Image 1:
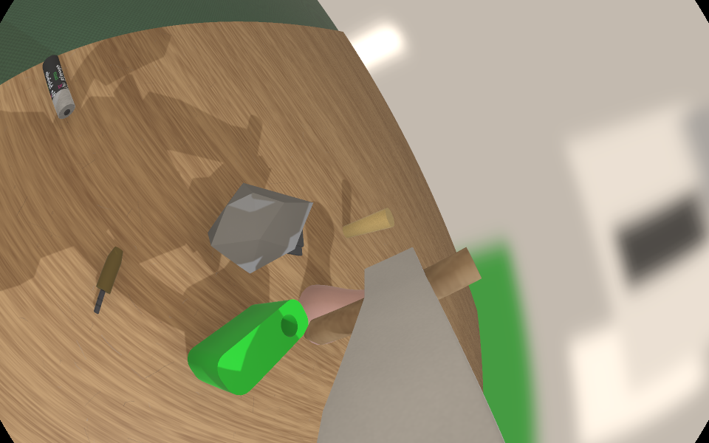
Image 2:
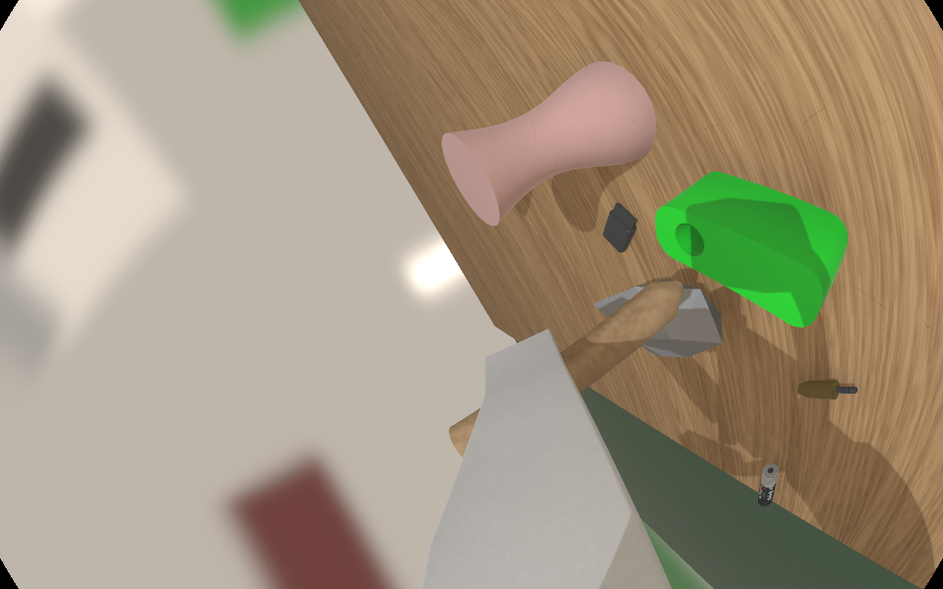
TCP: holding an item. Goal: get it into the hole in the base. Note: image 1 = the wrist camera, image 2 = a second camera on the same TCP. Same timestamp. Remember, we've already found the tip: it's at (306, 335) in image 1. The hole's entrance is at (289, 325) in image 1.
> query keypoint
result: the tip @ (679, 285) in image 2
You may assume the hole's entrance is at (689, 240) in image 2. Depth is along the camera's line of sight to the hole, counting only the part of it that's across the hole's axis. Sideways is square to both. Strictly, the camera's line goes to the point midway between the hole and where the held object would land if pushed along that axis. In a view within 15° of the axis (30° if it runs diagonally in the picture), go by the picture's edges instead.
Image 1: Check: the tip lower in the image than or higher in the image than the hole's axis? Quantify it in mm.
Lower, 6.9 mm

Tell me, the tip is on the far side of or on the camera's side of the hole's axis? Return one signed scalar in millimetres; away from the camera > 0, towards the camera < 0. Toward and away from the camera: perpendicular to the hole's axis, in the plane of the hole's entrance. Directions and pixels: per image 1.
-11.1

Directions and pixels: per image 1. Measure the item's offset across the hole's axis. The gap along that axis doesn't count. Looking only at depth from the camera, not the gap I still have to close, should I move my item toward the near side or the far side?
Toward the far side.
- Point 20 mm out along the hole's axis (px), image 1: (311, 324)
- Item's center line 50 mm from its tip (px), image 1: (381, 307)
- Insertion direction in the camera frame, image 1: [-0.84, 0.29, 0.45]
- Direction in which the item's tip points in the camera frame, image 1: [-0.80, 0.49, 0.34]
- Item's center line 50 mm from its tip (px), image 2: (573, 370)
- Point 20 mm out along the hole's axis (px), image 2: (661, 263)
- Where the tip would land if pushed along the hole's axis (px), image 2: (714, 252)
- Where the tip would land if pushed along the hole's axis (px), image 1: (277, 336)
